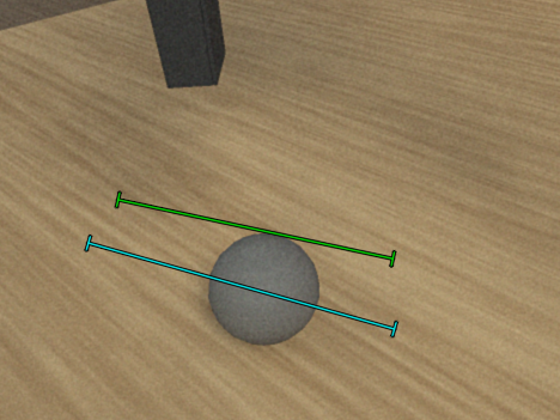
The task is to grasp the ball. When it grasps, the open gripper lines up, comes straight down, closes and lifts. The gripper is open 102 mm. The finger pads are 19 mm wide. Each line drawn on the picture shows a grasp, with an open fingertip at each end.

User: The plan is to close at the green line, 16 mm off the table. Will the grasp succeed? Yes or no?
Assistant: No
